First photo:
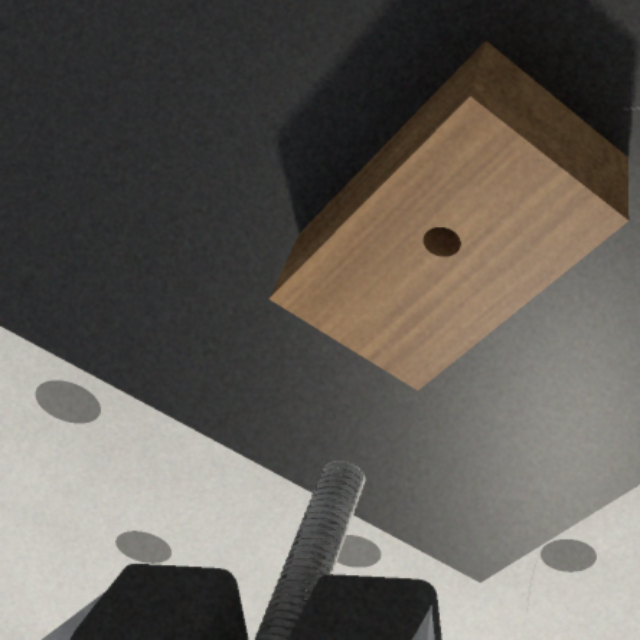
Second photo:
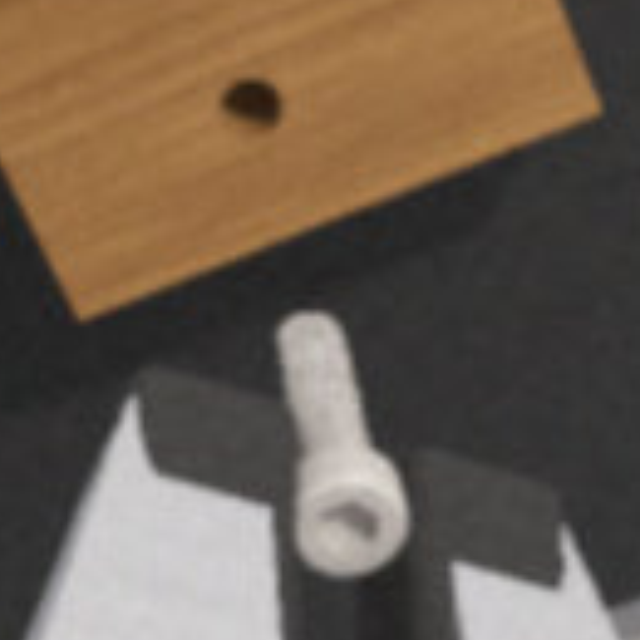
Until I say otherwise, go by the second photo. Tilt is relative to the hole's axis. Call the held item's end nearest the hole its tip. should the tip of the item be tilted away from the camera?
yes
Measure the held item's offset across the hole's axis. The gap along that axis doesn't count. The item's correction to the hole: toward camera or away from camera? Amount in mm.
Toward camera, 2.6 mm.
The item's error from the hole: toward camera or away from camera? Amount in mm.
Away from camera, 2.6 mm.
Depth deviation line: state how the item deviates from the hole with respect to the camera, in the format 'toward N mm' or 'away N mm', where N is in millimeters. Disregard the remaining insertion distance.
away 2.6 mm
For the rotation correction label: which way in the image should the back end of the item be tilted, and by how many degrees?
Left, 2°
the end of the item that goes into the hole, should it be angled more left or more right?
right
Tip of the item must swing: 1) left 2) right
2
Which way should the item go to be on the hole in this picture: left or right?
left
